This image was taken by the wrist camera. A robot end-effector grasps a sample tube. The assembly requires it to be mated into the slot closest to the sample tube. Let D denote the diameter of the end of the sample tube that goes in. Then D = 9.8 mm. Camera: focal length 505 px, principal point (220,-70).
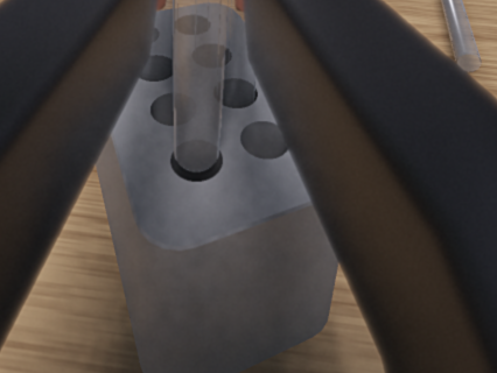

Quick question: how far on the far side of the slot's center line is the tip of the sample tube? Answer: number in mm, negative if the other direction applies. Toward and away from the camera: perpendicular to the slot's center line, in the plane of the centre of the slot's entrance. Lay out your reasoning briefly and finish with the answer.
Leading end at (196,153), slot at (196,159)
Gap along the axis ≈ 0.7 mm
Pushed straight in, it lands at (196,155)
Its miss has a component of 3.9 px away from the camera
Scale that way ≈ 3.7 px/mm
Offset = 3.9 / 3.7 = 1.1 mm
Final answer: +1.1
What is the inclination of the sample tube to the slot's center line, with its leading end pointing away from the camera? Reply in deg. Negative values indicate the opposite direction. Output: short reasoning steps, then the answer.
If it were straight, the sample tube would be seen about 43° from end-on
It's seen about 37° from end-on
Its tail end leans 43 - 37 = 6° towards the camera, so its leading end points away from the camera
Final answer: +6
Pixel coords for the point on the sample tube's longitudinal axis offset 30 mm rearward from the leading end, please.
(199,49)
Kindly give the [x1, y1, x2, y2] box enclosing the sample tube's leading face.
[176, 136, 216, 171]
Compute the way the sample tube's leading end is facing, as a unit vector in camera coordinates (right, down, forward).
[-0.04, 0.87, 0.49]
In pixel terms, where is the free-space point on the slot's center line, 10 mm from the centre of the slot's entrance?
(197,123)
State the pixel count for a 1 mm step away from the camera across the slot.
3.7
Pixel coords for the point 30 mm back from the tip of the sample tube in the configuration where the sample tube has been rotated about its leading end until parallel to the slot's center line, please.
(199,37)
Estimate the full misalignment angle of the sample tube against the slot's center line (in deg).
7 deg
